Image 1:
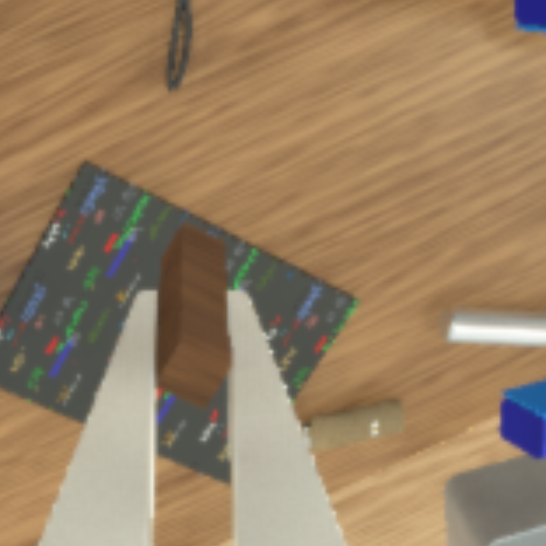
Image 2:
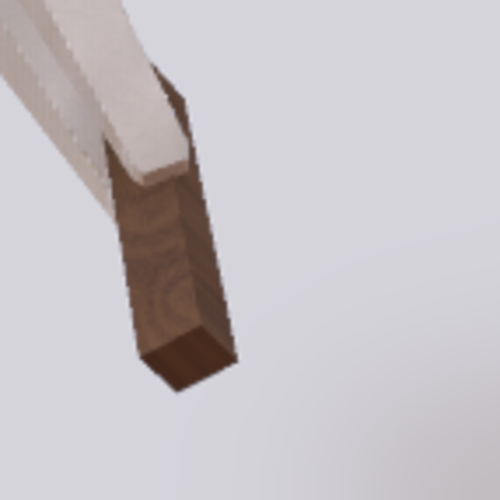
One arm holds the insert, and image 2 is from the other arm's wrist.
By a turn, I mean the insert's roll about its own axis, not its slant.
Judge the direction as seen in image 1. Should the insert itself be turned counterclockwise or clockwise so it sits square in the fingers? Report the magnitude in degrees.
28 deg counterclockwise
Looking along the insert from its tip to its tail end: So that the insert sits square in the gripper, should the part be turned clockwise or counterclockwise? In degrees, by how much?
28 deg clockwise
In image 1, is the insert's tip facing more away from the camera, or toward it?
Away
